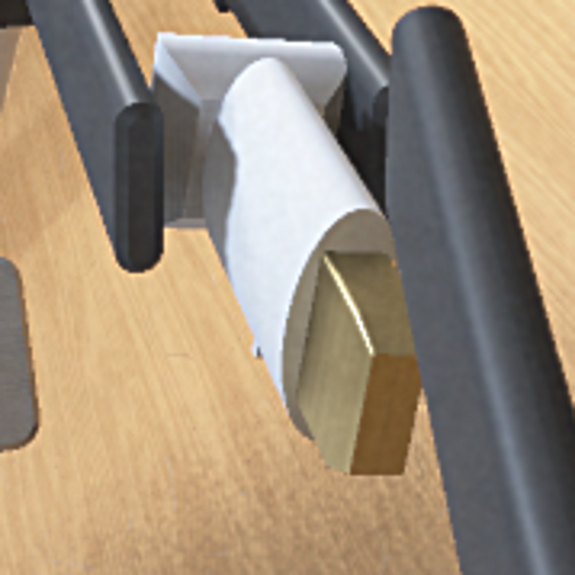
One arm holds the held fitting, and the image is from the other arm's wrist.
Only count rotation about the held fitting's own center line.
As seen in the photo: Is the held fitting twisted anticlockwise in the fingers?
no

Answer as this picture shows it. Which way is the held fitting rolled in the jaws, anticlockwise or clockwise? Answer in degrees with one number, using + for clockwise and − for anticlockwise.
8
